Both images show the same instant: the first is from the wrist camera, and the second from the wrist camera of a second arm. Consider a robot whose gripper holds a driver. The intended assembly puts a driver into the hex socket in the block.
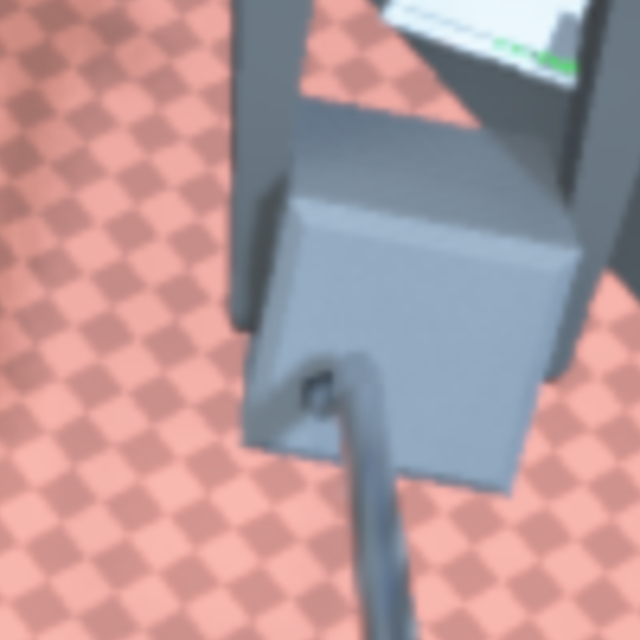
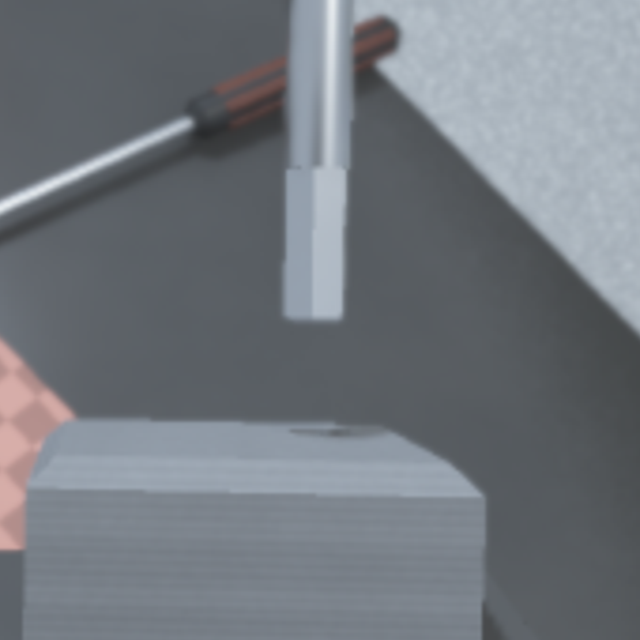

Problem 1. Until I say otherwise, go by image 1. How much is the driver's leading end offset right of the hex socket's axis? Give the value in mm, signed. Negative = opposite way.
3.0

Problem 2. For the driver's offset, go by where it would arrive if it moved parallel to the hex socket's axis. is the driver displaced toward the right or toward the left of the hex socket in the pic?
toward the right

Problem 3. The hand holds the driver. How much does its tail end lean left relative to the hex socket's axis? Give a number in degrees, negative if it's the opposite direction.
-1

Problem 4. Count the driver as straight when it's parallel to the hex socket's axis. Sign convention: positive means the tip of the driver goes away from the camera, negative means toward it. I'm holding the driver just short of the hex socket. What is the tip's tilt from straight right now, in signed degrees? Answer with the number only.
2

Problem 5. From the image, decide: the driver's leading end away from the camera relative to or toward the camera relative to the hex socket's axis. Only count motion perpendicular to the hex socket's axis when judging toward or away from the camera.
toward

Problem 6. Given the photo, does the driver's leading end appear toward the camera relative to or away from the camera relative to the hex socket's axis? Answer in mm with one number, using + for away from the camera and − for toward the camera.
-5.1

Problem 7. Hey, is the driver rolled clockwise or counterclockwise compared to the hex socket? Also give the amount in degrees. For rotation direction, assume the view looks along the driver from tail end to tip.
Hard to tell from this view: somewhere between 23 deg clockwise and 11 deg counterclockwise. A closer look or another angle would help.

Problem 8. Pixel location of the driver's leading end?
(356, 371)

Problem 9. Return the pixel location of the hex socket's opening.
(324, 396)

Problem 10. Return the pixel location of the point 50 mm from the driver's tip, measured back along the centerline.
(382, 582)

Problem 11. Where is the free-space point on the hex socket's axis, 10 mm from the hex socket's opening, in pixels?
(324, 434)

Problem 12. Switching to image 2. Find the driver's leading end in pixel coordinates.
(313, 320)

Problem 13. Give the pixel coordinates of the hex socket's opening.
(321, 432)

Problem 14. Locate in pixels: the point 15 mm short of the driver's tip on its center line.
(318, 92)

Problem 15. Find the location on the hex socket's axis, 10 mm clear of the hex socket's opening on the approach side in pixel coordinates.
(325, 291)

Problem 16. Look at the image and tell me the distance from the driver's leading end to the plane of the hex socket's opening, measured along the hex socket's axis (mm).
8.1 mm

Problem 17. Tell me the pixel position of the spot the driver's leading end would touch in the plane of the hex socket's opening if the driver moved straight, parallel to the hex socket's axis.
(310, 441)

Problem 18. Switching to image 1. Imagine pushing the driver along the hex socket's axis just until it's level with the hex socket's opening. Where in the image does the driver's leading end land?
(354, 342)
